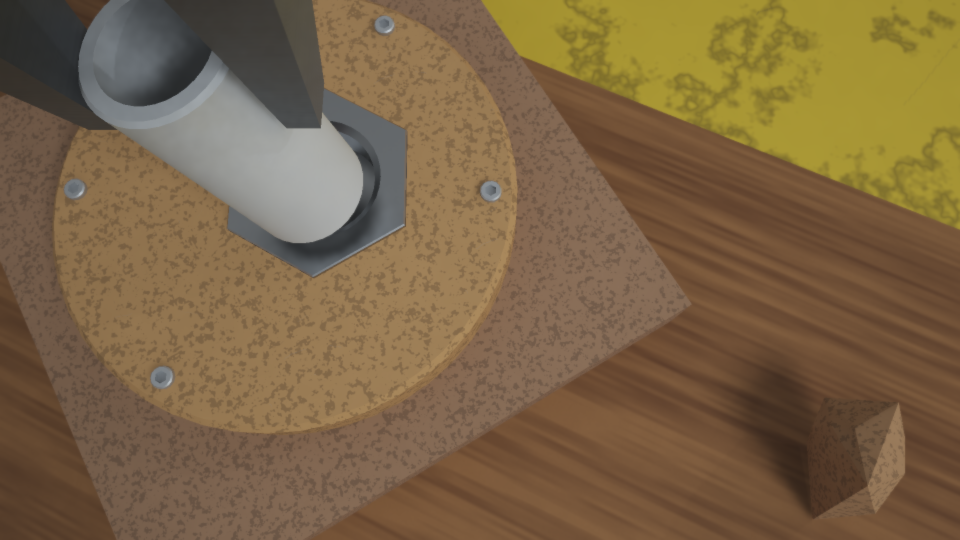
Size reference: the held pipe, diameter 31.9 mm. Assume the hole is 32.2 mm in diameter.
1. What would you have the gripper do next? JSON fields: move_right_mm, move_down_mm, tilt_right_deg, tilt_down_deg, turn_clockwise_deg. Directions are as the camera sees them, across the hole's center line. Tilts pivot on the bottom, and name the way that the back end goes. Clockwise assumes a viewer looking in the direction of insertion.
{"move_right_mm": 0.3, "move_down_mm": -6.3, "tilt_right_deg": 8, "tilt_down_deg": 0, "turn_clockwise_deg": 0}
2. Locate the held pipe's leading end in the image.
(307, 187)
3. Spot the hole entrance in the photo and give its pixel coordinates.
(317, 178)
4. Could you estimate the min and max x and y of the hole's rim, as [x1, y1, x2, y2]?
[261, 126, 373, 231]
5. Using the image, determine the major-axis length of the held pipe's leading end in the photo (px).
118
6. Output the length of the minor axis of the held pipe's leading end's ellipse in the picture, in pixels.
102
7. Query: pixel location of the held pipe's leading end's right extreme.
(363, 182)
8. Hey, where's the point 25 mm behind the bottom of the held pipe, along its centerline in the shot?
(263, 147)
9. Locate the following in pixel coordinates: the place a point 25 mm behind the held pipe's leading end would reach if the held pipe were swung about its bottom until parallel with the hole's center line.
(278, 147)
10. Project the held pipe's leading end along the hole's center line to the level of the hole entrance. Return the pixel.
(315, 198)
